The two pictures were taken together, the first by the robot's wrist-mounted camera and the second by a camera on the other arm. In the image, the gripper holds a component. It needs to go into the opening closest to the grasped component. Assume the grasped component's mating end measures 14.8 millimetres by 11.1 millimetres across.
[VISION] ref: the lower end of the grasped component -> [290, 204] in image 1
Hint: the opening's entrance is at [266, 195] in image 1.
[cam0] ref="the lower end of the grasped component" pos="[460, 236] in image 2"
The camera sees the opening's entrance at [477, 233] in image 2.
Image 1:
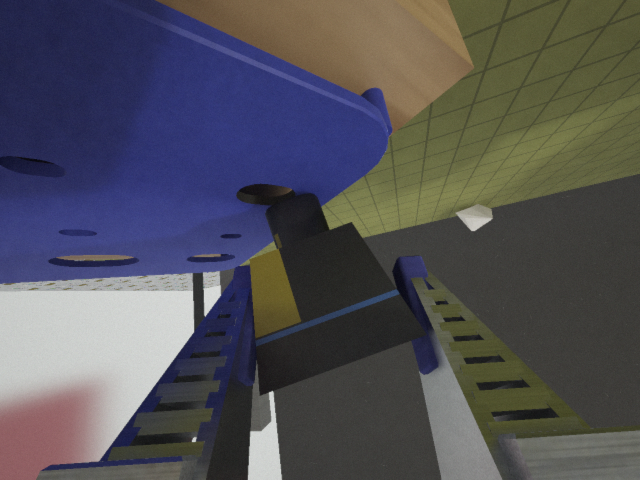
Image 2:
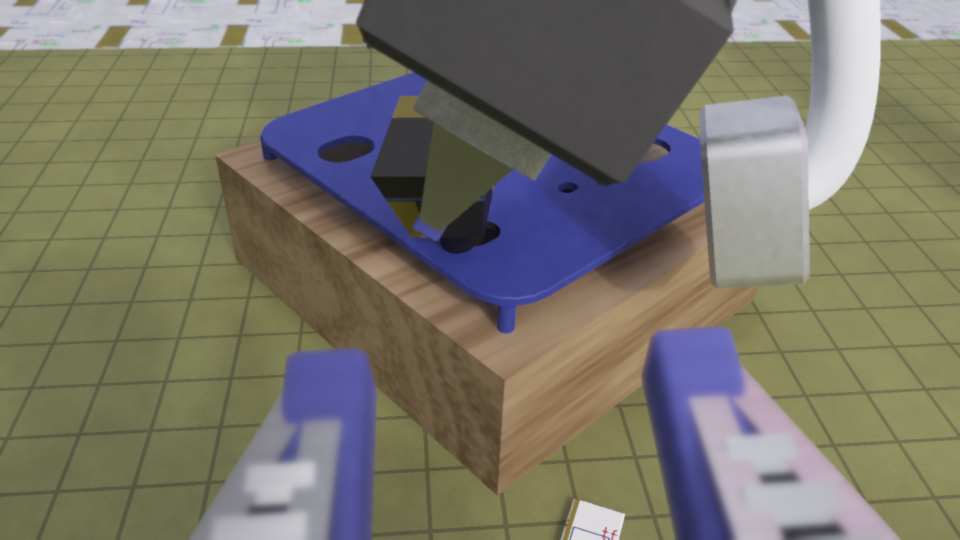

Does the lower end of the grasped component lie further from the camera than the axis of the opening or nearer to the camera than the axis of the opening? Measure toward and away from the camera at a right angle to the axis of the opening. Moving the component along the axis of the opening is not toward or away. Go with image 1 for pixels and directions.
Further
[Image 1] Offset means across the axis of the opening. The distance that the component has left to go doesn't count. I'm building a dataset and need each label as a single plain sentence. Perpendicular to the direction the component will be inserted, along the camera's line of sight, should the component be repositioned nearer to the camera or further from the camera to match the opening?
It should be repositioned nearer to the camera.
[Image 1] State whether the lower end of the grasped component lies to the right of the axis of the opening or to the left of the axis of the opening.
Right
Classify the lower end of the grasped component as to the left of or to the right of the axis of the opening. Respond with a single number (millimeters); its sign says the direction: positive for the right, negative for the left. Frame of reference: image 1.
+6
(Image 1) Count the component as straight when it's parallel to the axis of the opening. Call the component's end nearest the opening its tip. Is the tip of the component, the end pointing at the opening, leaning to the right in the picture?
No
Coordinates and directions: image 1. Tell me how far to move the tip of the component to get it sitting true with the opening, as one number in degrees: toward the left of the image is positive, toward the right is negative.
-12°
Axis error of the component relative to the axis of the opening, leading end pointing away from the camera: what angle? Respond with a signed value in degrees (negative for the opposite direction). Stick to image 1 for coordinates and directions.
-5
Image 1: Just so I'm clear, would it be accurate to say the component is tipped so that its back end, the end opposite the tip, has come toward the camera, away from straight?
No
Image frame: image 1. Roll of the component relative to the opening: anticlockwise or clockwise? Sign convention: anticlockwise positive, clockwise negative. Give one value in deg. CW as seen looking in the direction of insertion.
+38
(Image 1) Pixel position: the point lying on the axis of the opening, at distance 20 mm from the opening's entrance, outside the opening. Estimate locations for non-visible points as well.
[275, 273]
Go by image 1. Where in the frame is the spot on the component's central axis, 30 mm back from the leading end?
[329, 312]
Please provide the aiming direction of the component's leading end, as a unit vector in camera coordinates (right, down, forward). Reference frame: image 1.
[-0.34, -0.93, 0.13]
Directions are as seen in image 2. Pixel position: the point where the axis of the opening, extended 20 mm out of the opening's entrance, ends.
[479, 175]
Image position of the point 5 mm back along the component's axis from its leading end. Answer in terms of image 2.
[457, 224]
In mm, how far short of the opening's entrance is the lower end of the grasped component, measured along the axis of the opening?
2 mm
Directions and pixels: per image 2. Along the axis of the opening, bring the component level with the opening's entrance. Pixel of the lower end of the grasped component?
[460, 241]
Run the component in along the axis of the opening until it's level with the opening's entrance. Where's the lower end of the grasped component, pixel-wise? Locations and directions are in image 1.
[290, 198]
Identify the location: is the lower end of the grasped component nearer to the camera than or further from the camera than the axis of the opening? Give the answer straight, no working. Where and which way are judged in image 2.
Nearer
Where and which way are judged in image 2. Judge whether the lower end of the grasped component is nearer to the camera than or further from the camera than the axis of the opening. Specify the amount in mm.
Nearer, 4 mm
